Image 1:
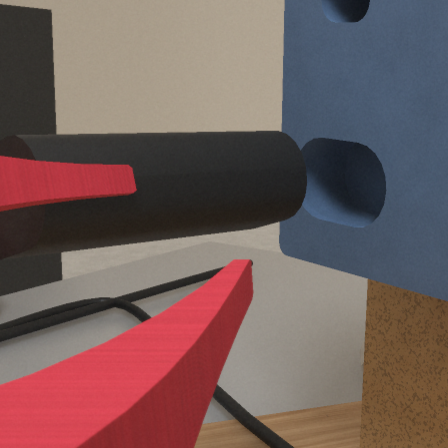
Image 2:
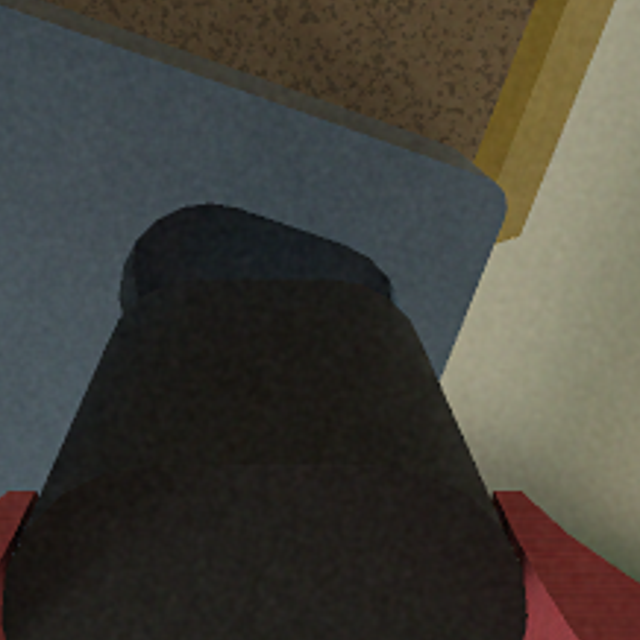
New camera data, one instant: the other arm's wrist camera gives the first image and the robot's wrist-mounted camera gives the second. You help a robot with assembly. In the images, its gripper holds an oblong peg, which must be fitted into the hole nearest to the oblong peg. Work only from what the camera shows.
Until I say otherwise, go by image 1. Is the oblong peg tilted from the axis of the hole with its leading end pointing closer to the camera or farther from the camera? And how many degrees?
0.0°

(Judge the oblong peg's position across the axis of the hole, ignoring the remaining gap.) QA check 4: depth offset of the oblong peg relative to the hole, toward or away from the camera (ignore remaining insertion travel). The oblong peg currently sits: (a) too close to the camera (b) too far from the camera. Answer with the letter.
b

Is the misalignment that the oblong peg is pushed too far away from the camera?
Yes

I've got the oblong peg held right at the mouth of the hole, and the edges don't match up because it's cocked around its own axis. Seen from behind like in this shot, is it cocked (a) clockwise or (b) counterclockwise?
b

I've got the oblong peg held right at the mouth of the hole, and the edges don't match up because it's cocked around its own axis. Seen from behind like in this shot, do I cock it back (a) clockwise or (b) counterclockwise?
a

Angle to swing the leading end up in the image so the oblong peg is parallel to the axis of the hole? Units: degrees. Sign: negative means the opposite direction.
0.0
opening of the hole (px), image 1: (338, 182)
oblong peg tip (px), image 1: (260, 181)
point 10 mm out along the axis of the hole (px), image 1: (315, 183)
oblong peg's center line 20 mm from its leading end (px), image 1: (204, 185)
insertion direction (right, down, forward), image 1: [0.66, -0.14, 0.73]
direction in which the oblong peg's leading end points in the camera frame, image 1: [0.66, -0.14, 0.73]
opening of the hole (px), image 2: (261, 313)
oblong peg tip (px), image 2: (264, 379)
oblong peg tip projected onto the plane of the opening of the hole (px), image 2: (264, 326)
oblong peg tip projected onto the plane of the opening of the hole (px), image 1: (336, 176)
